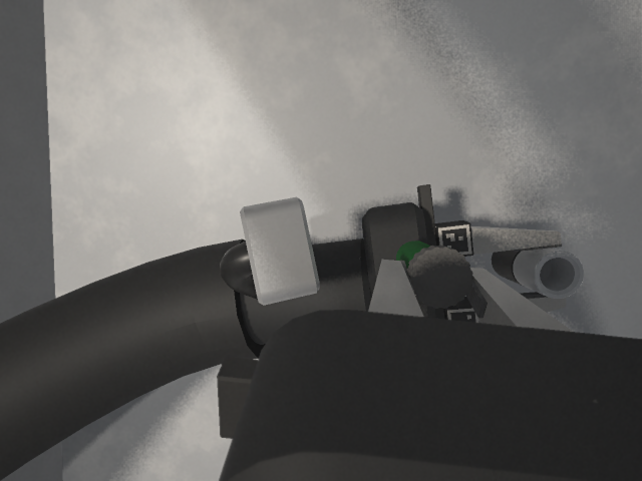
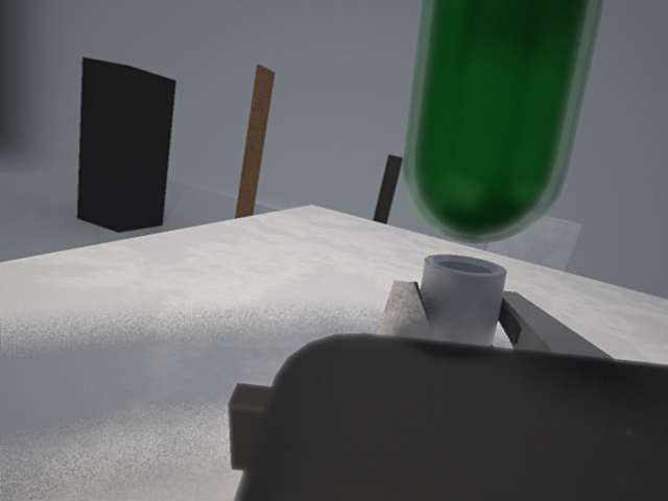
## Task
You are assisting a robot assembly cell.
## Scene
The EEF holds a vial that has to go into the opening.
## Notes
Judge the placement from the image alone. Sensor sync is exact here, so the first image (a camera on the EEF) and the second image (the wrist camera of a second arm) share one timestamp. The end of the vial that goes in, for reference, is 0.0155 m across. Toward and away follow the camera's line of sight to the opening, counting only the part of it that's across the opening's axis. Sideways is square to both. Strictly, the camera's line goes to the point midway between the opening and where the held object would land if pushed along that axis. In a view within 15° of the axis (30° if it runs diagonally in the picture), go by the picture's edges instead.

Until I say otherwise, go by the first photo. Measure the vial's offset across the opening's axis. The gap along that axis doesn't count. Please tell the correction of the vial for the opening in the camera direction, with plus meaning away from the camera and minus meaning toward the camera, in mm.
+73.4 mm
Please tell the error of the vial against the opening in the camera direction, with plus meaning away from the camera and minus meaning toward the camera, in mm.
-73.4 mm
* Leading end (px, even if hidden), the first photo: (411, 256)
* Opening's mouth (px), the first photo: (559, 274)
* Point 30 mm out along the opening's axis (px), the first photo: (603, 289)
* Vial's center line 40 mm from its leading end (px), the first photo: (435, 273)
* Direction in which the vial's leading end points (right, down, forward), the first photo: [0.05, -0.10, 0.99]
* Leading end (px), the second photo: (468, 239)
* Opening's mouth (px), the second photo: (464, 263)
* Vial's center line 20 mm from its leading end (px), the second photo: (501, 33)
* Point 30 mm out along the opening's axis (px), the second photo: (481, 161)
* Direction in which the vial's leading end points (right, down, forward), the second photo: [-0.08, 0.97, 0.24]
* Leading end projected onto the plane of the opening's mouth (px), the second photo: (441, 405)
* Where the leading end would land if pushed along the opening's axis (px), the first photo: (403, 250)
